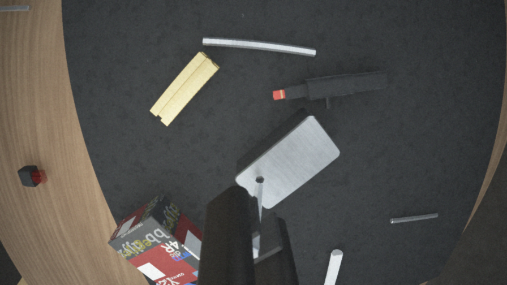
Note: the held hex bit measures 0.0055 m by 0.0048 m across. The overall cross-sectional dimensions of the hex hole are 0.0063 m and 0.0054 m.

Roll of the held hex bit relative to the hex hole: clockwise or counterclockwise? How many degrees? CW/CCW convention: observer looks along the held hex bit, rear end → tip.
Can't tell exactly from this view: probably between 3° clockwise and 29° counterclockwise. A closer look or another angle would help.
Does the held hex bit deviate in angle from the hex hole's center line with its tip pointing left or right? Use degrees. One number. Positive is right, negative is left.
4
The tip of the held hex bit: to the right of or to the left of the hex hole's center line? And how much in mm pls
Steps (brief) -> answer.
Tip at (259, 186), hex hole at (259, 179)
Gap along the axis ≈ 7.5 mm
Pushed straight in, it lands at (258, 180)
Its miss has a component of 1.7 px left
Scale that way ≈ 1.54 px/mm
Offset = 1.7 / 1.54 = 1.1 mm
So: Left, 1.1 mm
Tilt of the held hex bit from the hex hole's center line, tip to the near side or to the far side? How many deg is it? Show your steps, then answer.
Tip at (259, 186)
50 mm back along its center line: (254, 224)
If it were straight, that would be at (266, 244)
The difference has a component of 18.8 px to the near side
At about 1.62 px/mm, that's 18.8 / 1.62 = 11.6 mm
Its rear end leans asin(11.6 / 50) = 13° that way, so its tip points to the far side
So: Far side, 13°
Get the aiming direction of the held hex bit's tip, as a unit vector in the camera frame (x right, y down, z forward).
[0.06, -0.15, 0.99]
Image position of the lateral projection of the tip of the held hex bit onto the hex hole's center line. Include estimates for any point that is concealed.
(260, 186)
